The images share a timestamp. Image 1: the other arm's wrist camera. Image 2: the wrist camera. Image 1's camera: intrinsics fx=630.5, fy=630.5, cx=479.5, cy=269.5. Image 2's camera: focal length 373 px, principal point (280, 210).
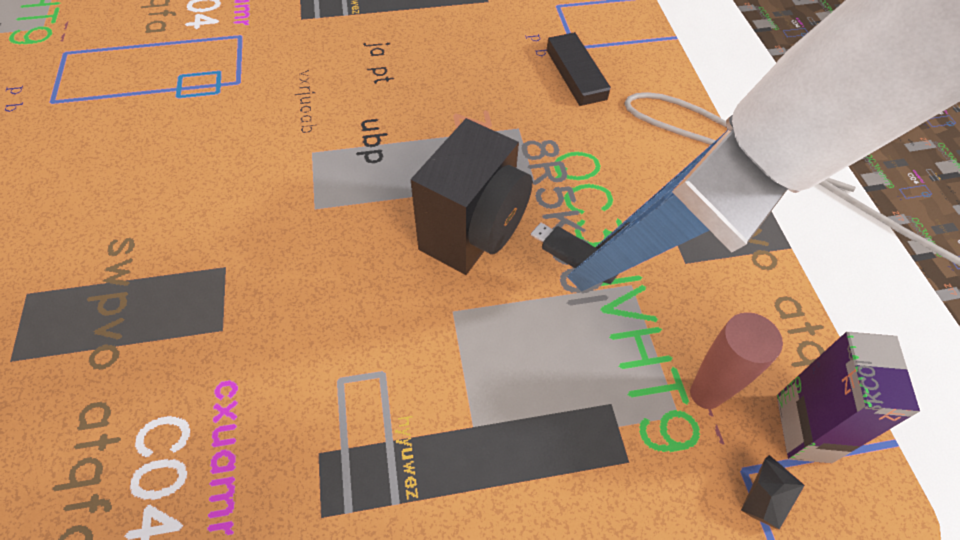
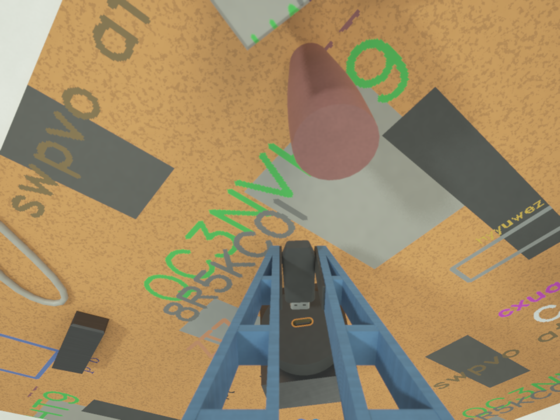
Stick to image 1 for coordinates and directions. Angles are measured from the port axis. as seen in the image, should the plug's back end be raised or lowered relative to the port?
it should be raised.

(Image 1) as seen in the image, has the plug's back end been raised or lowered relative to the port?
it's been lowered.

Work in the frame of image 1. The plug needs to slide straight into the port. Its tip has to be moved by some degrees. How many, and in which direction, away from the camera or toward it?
3.5 degrees, toward the camera.

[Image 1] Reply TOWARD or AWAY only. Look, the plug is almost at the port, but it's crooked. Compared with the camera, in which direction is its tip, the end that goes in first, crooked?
AWAY
